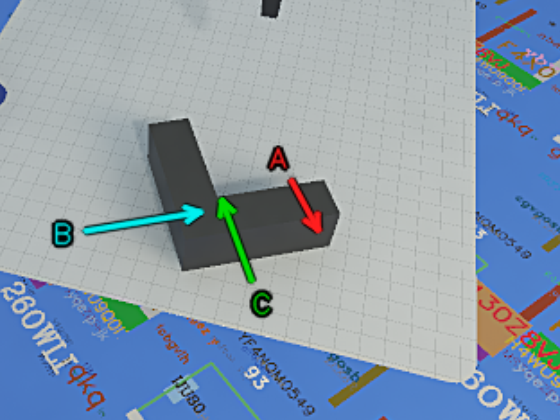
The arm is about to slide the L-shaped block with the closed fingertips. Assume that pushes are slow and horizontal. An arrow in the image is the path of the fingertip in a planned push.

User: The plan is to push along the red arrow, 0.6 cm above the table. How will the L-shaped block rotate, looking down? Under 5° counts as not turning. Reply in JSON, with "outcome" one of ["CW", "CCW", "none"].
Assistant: {"outcome": "CW"}
